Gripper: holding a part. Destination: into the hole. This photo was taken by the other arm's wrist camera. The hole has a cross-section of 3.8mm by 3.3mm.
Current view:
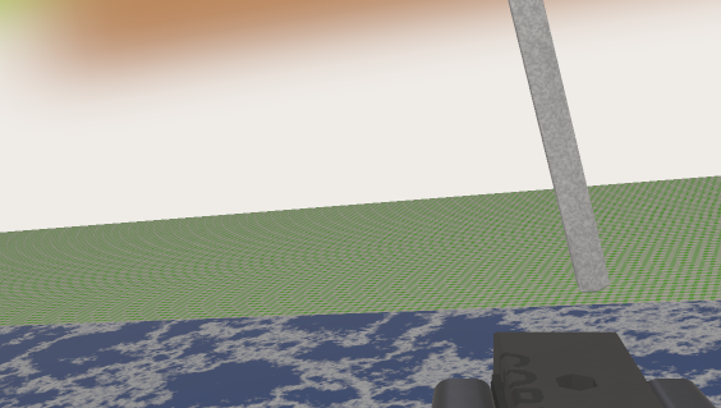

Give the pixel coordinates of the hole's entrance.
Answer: [576, 382]

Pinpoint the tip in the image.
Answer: [594, 286]

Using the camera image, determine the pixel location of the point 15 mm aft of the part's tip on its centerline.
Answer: [555, 124]

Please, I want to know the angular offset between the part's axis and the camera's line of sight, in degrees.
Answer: 67

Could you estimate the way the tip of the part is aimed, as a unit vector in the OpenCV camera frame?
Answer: [0.26, 0.94, 0.22]

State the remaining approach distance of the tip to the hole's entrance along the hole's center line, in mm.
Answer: 7.5 mm

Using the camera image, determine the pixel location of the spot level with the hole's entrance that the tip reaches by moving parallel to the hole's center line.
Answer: [591, 368]

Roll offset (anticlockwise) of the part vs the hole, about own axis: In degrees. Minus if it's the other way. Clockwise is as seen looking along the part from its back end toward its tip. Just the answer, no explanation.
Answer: 0

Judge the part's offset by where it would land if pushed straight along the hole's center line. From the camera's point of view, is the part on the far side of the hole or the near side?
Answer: The far side

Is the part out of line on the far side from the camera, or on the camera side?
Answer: On the far side from the camera, 3.5 mm.

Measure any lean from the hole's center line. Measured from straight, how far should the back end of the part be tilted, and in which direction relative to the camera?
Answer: 7°, away from the camera

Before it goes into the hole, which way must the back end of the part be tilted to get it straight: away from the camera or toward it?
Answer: The back end must be tilted 7° away from the camera.

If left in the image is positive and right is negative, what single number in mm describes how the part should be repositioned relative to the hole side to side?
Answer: +1.3 mm

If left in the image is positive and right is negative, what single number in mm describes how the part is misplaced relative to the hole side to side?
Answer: -1.3 mm

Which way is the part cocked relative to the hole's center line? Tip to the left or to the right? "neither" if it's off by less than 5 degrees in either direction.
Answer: Right

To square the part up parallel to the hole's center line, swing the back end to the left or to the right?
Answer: Right
